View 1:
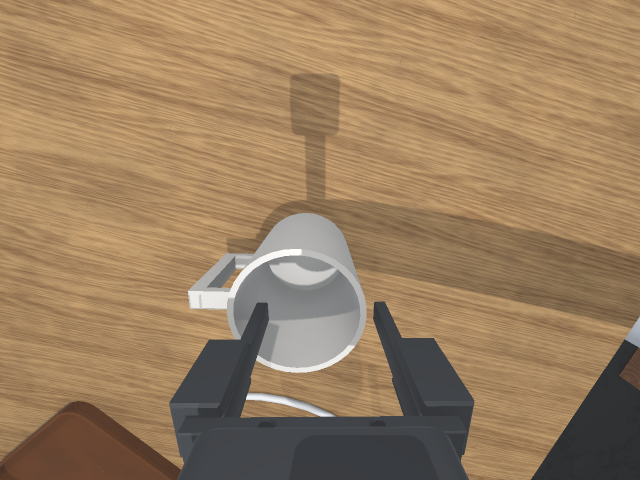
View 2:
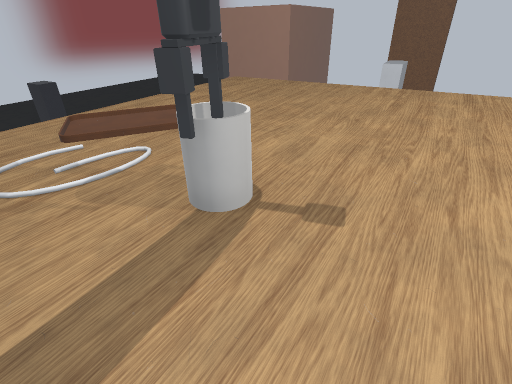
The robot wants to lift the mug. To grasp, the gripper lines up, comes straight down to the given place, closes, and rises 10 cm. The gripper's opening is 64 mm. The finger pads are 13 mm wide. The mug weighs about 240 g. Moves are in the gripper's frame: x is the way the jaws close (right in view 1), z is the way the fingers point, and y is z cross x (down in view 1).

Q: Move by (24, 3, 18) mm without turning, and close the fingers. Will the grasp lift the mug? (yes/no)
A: yes

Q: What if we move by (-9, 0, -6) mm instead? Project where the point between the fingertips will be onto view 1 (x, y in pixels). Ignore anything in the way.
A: (305, 315)

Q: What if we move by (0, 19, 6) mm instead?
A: (321, 331)

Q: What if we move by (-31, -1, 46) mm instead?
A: (281, 278)

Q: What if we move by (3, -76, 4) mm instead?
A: (325, 184)
